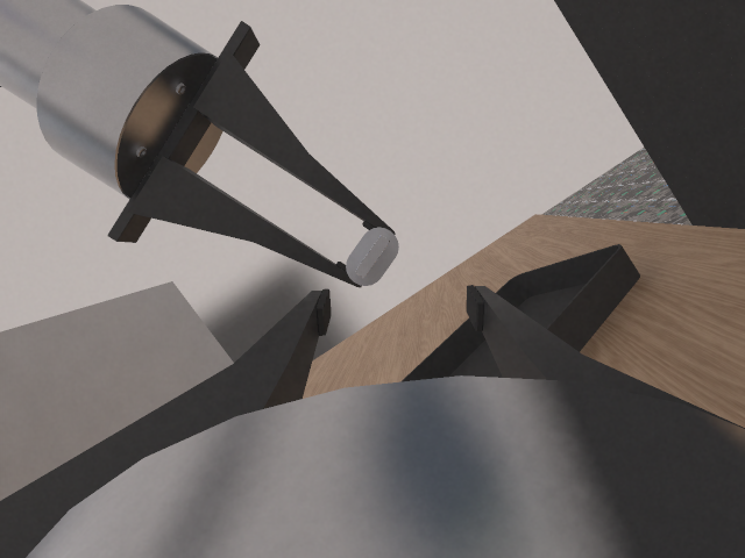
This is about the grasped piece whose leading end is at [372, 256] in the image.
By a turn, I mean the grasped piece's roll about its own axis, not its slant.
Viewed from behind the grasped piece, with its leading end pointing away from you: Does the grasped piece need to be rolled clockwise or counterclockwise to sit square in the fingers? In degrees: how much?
clockwise, 2.6°

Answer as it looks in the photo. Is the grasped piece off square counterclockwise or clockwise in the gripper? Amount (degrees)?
clockwise, 2.6°
